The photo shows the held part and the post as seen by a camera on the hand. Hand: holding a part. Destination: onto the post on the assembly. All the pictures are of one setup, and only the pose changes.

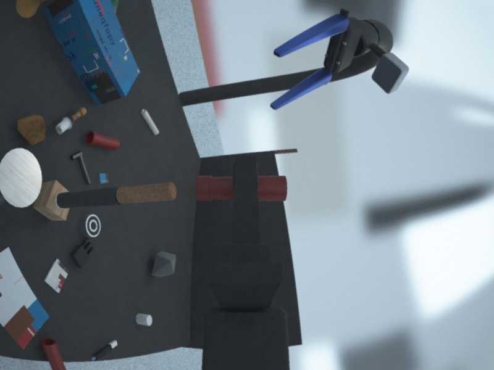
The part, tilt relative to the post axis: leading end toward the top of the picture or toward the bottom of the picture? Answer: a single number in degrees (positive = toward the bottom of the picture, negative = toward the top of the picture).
-5
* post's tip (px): (173, 191)
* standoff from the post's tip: 19 mm

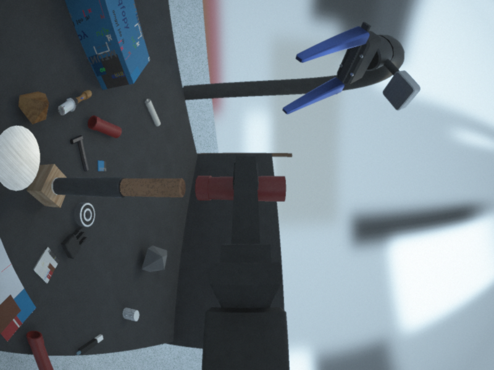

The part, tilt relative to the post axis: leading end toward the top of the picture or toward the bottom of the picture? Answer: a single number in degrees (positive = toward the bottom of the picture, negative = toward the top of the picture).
-1
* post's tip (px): (183, 187)
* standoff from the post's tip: 9 mm

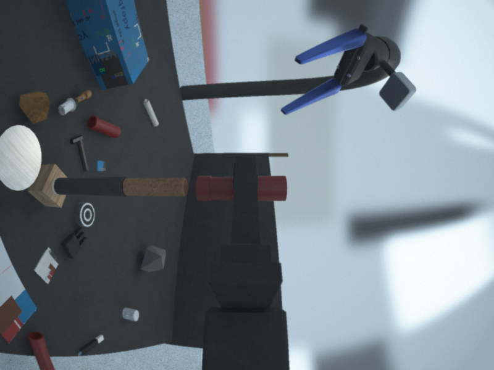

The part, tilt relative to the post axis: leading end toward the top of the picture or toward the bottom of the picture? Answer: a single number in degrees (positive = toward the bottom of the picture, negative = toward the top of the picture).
0
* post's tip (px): (185, 186)
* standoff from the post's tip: 8 mm

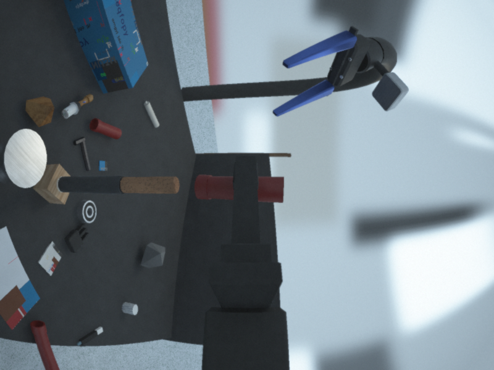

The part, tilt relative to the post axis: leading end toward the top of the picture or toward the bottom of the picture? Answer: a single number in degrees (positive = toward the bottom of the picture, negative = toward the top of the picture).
-2
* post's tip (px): (177, 185)
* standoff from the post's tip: 18 mm

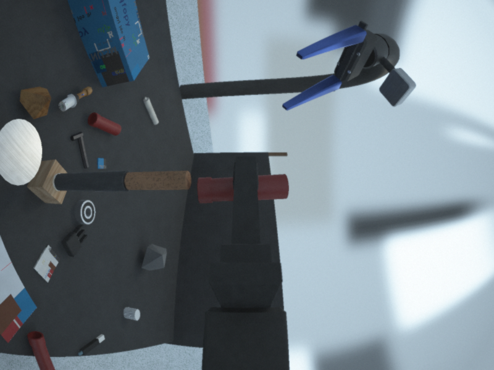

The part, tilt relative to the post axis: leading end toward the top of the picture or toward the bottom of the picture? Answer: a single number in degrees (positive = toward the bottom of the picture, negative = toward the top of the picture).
+2
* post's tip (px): (189, 180)
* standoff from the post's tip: 6 mm

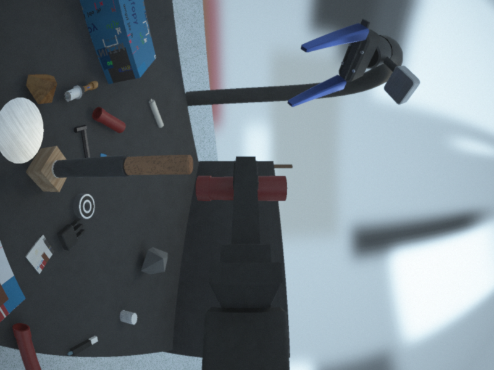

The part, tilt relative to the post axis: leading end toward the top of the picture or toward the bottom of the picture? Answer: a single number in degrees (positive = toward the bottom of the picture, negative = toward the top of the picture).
0
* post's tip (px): (191, 164)
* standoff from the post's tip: 2 mm

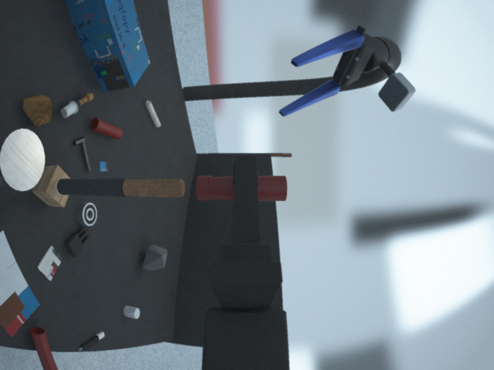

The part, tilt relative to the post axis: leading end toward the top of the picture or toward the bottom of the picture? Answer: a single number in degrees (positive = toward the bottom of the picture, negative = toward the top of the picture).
0
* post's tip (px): (182, 188)
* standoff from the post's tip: 12 mm

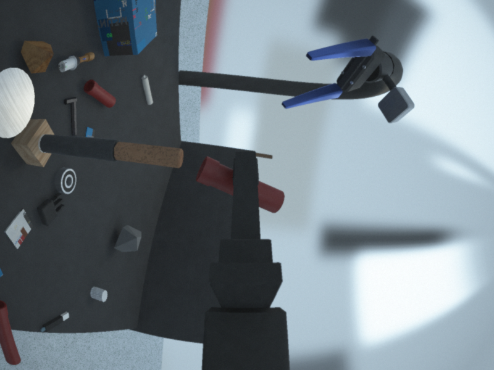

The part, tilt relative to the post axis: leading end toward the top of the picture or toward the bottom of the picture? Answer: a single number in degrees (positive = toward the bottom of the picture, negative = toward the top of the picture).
-16
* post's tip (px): (181, 158)
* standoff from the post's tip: 14 mm
